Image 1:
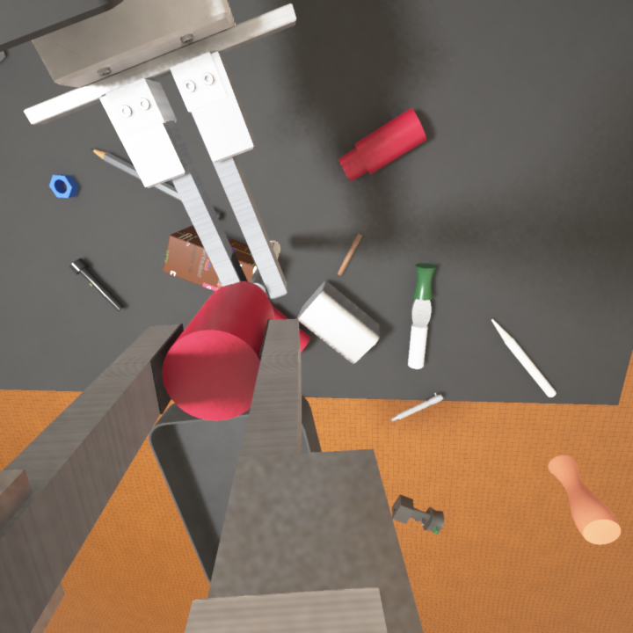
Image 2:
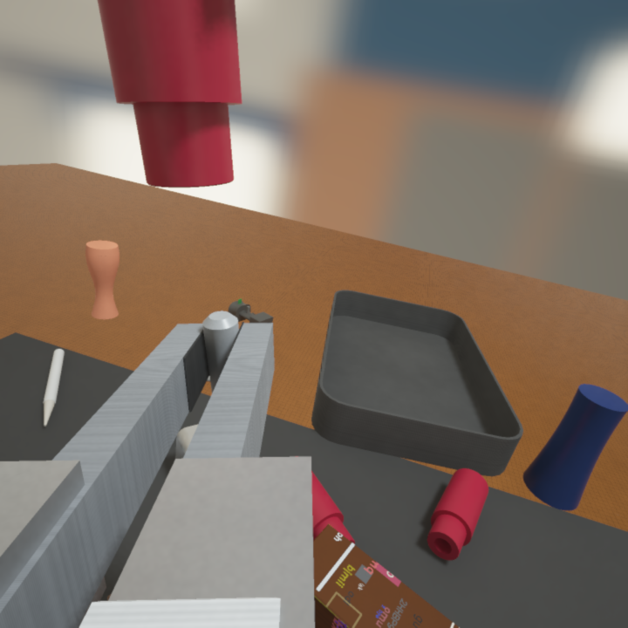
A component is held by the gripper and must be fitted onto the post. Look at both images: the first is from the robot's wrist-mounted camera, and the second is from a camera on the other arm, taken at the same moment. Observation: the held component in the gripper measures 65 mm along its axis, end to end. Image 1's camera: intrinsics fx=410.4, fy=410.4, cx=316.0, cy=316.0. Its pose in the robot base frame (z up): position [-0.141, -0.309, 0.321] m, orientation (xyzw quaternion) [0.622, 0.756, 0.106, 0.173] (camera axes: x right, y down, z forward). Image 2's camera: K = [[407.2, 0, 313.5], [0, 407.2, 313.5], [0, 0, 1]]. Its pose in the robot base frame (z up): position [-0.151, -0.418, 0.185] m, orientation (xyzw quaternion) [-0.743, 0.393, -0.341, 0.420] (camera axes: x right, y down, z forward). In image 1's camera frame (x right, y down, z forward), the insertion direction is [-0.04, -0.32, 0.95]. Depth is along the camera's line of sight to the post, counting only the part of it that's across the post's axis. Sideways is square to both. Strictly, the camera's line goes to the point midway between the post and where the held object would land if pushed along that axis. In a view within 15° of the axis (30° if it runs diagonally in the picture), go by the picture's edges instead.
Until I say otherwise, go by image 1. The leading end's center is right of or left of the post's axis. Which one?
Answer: Left
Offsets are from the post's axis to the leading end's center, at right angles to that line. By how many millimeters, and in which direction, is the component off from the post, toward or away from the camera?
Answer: 5.1 mm toward the camera
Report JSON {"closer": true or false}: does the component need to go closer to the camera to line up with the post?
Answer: {"closer": false}
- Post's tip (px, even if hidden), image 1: (255, 293)
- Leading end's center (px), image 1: (244, 304)
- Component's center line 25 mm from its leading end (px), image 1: (236, 325)
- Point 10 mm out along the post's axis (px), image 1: (252, 299)
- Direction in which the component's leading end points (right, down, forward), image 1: [-0.04, -0.32, 0.95]
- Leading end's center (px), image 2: (191, 181)
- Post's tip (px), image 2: (219, 315)
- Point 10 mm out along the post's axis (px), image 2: (216, 283)
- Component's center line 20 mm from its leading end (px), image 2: (179, 85)
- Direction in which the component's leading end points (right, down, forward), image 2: [0.00, 0.90, 0.43]
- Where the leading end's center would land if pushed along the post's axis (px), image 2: (209, 323)
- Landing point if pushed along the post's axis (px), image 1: (254, 283)
